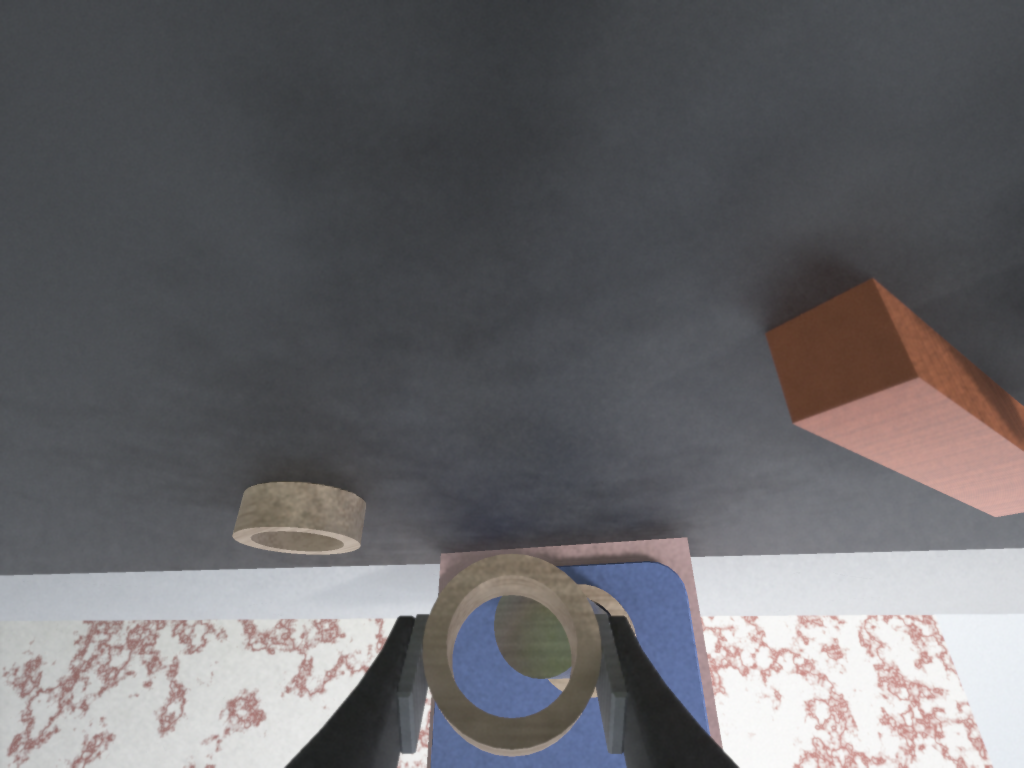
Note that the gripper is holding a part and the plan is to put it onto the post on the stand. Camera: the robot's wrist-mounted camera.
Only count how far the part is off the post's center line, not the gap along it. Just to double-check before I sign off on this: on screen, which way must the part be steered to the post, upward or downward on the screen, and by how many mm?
Upward, 6.5 mm
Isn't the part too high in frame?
No
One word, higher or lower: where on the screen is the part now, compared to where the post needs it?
lower
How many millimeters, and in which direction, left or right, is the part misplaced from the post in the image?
2.2 mm, left
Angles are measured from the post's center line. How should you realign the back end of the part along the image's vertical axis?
Tilt it down
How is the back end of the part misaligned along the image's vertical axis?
Tilted up
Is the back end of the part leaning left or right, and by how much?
Right, 16°
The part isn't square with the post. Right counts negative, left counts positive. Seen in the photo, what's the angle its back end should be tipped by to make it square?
16°
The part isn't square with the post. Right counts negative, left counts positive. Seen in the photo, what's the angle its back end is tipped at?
-16°
